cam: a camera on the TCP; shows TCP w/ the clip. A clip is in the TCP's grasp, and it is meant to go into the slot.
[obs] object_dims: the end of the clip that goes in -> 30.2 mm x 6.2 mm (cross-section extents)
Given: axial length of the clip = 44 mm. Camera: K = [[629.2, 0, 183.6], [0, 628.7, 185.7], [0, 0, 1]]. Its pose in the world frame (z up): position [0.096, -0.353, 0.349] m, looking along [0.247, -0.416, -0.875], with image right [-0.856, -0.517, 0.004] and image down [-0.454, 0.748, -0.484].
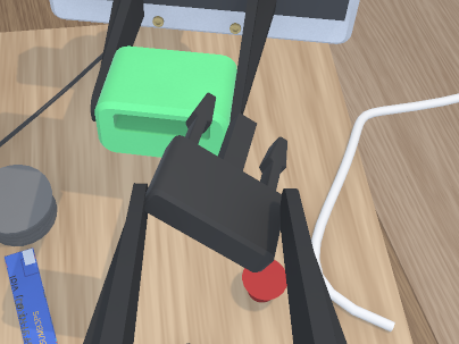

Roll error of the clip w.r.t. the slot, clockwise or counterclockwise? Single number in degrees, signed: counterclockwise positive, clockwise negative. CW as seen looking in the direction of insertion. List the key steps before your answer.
Across its leading end, its midline runs from (202, 99) to (282, 147)
Matched to the slot, that would run from (196, 115) to (290, 132)
So it's rolled about 27° clockwise
Answer: -27
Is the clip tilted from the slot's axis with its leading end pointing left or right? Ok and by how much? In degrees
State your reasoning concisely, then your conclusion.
Leading end at (242, 123)
30 mm back along its center line: (219, 195)
If it were straight, that would be at (232, 204)
The difference has a component of 14.5 px left
At about 3.95 px/mm, that's 14.5 / 3.95 = 3.7 mm
Its rear end leans asin(3.7 / 30) = 7° that way, so its leading end points right
Answer: Right, 7°
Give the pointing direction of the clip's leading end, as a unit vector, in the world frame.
[0.25, -0.93, -0.28]
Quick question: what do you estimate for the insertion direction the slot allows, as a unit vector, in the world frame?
[0.37, -0.91, -0.19]
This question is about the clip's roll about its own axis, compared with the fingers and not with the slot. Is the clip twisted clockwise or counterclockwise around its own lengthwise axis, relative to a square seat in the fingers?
Clockwise
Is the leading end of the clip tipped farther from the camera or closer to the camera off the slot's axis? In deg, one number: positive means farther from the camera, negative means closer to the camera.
5
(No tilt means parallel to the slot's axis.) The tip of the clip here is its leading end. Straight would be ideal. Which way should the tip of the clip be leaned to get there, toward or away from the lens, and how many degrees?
Toward the lens, 5°
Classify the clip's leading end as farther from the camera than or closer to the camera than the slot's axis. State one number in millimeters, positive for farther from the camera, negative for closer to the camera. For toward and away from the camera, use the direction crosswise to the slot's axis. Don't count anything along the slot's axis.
-19.9
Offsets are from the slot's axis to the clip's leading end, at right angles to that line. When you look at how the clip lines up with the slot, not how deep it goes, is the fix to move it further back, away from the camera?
Yes
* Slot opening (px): (161, 127)
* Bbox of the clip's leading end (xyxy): [197, 91, 288, 154]
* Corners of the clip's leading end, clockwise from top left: (207, 91), (288, 141), (276, 154), (197, 106)
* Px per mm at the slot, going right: 3.1
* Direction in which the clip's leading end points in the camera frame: [0.26, -0.67, 0.69]
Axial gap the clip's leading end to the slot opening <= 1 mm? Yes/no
No
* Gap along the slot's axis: 12.0 mm
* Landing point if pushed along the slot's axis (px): (246, 95)
